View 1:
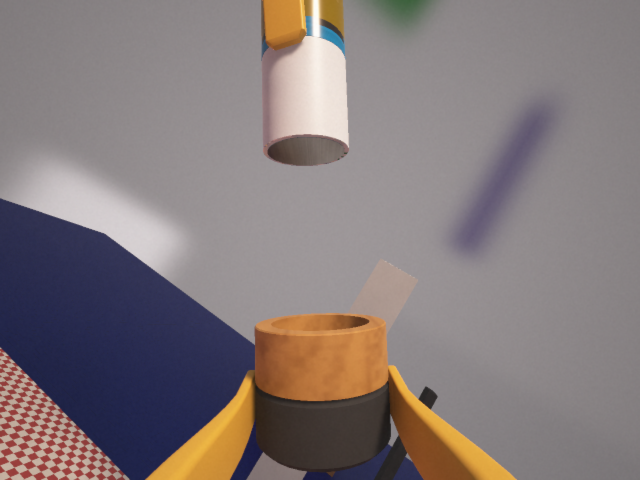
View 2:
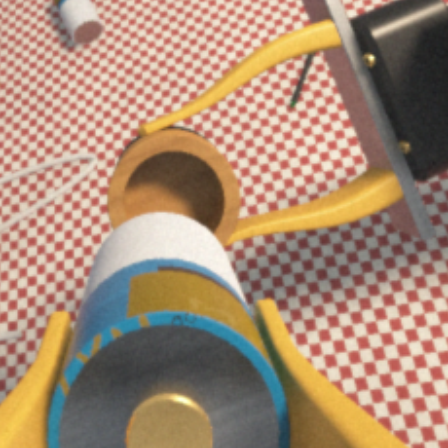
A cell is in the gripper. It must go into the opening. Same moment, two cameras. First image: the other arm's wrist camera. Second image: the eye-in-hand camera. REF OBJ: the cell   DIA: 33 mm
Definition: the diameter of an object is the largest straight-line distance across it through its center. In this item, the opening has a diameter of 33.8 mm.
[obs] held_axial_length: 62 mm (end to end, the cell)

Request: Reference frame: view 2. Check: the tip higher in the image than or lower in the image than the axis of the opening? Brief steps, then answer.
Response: Tip at x=161, y=283, opening at x=174, y=201
Gap along the axis ≈ 63.0 mm
Pushed straight in, it lands at x=157, y=219
Its miss has a component of 18.1 px down in the image
Scale that way ≈ 3.04 px/mm
Offset = 18.1 / 3.04 = 6.0 mm
Answer: Lower
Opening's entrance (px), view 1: x=320, y=321
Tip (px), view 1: x=306, y=153
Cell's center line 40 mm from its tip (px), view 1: x=303, y=55
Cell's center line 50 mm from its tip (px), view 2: x=166, y=393
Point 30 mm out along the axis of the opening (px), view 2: x=178, y=223
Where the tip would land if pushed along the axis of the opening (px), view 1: x=310, y=318
